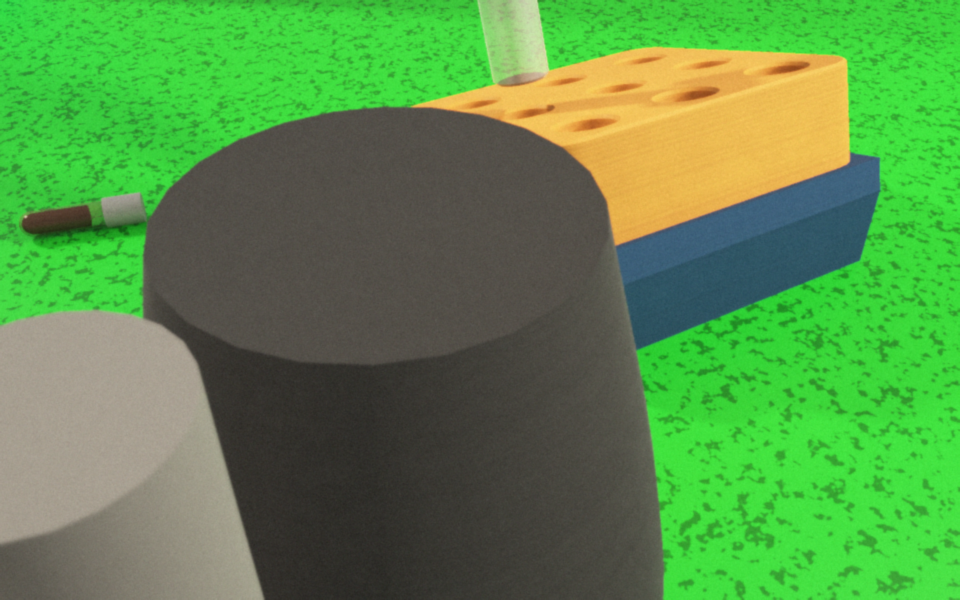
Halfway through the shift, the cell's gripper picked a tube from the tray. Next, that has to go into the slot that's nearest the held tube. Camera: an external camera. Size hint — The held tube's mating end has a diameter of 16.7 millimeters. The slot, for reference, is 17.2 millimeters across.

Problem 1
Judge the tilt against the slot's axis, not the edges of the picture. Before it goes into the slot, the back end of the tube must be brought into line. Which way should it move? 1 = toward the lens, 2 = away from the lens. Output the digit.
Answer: 2
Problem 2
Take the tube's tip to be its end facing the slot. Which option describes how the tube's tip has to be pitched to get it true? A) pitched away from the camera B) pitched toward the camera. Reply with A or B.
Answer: B
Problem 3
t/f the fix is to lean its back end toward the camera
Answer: false
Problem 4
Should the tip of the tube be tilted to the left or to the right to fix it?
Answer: The tip should be tilted to the left.
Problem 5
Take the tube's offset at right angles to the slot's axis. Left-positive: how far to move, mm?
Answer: 0.8 mm
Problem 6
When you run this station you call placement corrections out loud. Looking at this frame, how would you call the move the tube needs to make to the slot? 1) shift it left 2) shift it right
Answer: 1
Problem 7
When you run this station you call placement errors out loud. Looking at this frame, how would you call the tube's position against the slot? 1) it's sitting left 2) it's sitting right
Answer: 2
